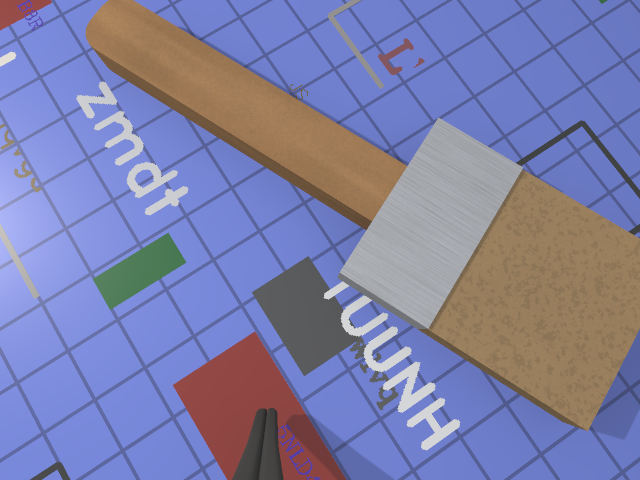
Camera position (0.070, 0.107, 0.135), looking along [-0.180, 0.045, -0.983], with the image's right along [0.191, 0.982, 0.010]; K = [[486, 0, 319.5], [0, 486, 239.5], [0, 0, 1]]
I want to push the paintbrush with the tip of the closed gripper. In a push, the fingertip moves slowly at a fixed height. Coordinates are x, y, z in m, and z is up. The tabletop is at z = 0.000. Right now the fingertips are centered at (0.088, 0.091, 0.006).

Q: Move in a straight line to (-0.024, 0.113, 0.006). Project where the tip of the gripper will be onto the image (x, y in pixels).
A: (276, 10)

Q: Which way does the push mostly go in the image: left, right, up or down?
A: up

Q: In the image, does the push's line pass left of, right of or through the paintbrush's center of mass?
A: Left of it

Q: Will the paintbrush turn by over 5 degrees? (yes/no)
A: yes
